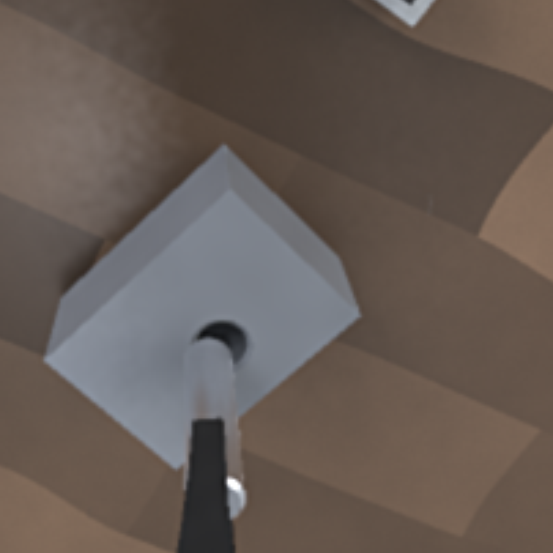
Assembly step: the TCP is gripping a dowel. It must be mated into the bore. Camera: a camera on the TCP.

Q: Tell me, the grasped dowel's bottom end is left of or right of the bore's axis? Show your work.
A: Leading end at (208, 357), bore at (221, 347)
Gap along the axis ≈ 4.3 mm
Pushed straight in, it lands at (207, 347)
Its miss has a component of 14.1 px left
Scale that way ≈ 4.55 px/mm
Offset = 14.1 / 4.55 = 3.1 mm
So: left

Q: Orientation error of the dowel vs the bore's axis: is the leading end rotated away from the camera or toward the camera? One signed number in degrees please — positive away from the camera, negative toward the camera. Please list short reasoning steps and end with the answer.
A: Leading end at (208, 357)
20 mm back along its center line: (210, 409)
If it were straight, that would be at (210, 408)
The difference has a component of 1.0 px away from the camera
At about 4.36 px/mm, that's 1.0 / 4.36 = 0.2 mm
Its tail end leans asin(0.2 / 20) = 1° that way, so its leading end points toward the camera
So: -1
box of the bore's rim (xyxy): [196, 324, 247, 369]
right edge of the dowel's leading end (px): (228, 356)
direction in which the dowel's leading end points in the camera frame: [-0.02, -0.39, 0.92]
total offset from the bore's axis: 3.1 mm
